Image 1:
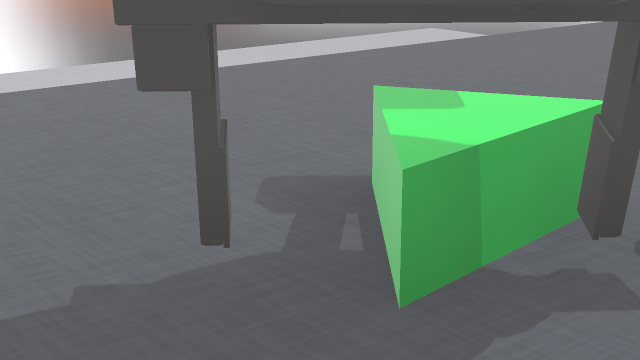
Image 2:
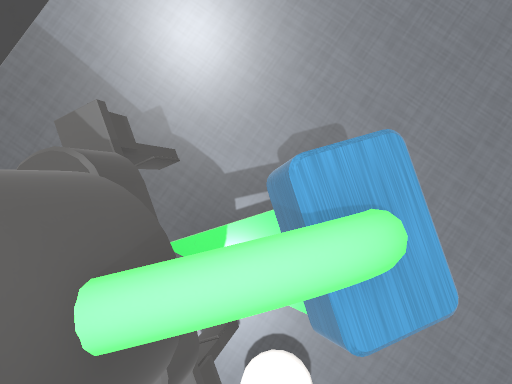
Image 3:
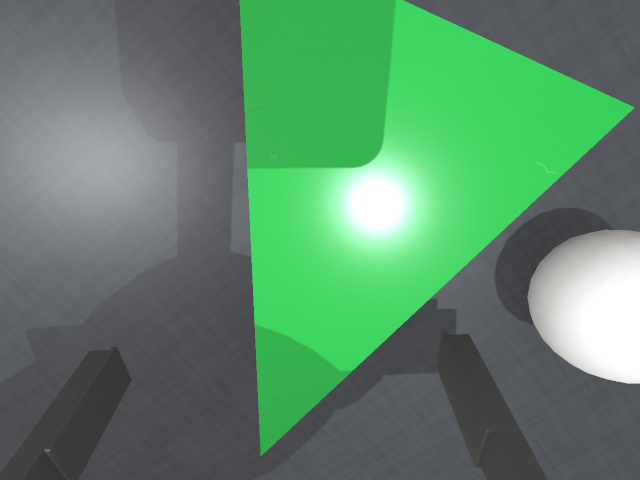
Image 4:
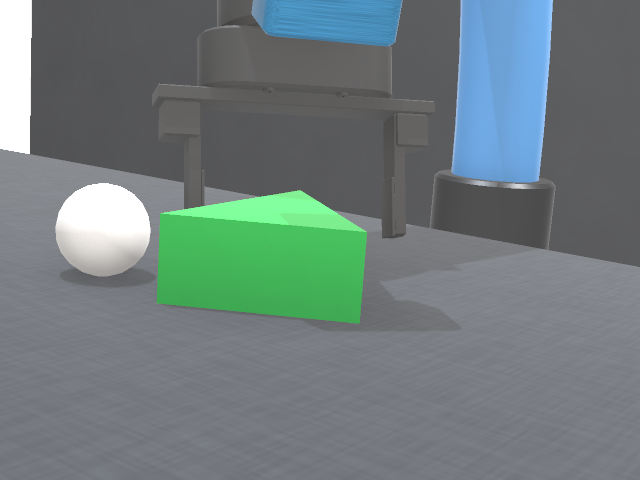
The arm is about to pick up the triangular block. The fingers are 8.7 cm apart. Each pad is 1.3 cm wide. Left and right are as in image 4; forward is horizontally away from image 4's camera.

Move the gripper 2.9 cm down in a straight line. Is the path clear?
No
